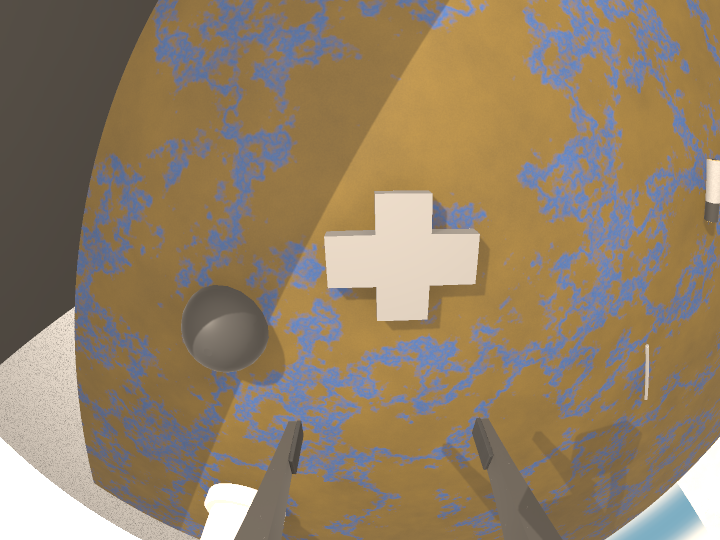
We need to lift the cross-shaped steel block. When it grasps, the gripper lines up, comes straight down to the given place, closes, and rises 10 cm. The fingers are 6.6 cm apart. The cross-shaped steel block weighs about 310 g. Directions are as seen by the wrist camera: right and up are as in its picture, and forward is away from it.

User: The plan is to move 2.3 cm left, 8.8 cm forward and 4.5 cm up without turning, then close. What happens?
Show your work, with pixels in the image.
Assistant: Open fingertips: (287, 293) and (393, 294)
Their height above the table: -0.9 cm
Way in: a finger hits the cross-shaped steel block at (399, 302).
Answer: A finger hits the cross-shaped steel block on the way in.
